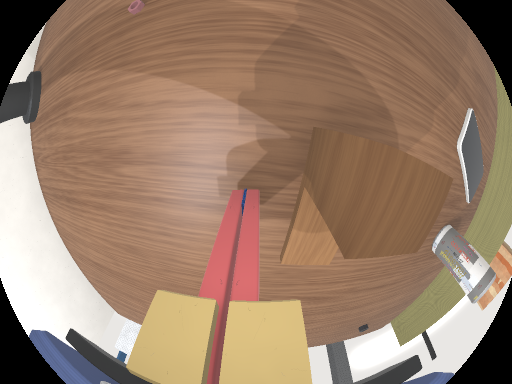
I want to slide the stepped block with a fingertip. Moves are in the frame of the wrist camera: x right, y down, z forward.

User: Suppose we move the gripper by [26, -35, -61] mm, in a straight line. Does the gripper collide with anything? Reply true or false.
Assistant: false

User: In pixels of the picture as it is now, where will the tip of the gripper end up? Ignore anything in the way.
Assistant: [306, 115]

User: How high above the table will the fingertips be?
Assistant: 45 mm

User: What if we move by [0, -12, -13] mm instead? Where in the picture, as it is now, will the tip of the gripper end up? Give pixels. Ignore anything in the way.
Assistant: [245, 183]

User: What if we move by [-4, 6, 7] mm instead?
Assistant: [241, 208]

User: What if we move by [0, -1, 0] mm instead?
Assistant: [246, 198]
